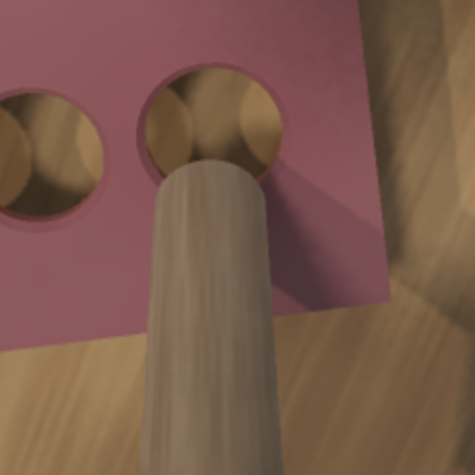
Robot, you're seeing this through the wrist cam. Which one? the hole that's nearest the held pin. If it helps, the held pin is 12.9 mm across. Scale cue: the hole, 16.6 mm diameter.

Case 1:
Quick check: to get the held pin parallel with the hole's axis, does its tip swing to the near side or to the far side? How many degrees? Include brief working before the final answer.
Tip at x=210, y=206
30 mm back along its center line: x=210, y=384
If it were straight, that would be at x=209, y=322
The difference has a component of 65.1 px to the far side
At about 9.39 px/mm, that's 65.1 / 9.39 = 6.9 mm
Its rear end leans asin(6.9 / 30) = 13° that way, so its tip points to the near side
Answer: Far side, 13 degrees
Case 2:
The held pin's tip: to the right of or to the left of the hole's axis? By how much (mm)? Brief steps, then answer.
Tip at x=210, y=206, hole at x=213, y=137
Gap along the axis ≈ 6.4 mm
Pushed straight in, it lands at x=210, y=186
Its miss has a component of 3.5 px left
Scale that way ≈ 8.3 px/mm
Offset = 3.5 / 8.3 = 0.4 mm
Answer: Left, 0.4 mm
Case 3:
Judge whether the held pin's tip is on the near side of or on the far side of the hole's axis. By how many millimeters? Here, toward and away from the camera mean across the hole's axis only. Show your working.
Tip at x=210, y=206, hole at x=213, y=137
Gap along the axis ≈ 6.4 mm
Pushed straight in, it lands at x=210, y=186
Its miss has a component of 49.7 px to the far side
Scale that way ≈ 7.83 px/mm
Offset = 49.7 / 7.83 = 6.3 mm
Answer: Far side, 6.3 mm
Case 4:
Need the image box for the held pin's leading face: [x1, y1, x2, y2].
[154, 160, 265, 251]
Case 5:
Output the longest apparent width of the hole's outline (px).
138 px
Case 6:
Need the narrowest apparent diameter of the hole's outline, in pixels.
130 px
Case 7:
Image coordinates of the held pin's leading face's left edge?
x=154, y=206
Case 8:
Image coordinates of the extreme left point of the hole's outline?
x=144, y=137
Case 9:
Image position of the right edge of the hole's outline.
x=282, y=137
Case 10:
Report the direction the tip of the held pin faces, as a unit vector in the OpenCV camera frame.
[0.00, -0.50, 0.87]
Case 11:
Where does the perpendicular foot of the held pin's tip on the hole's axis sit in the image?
x=213, y=155
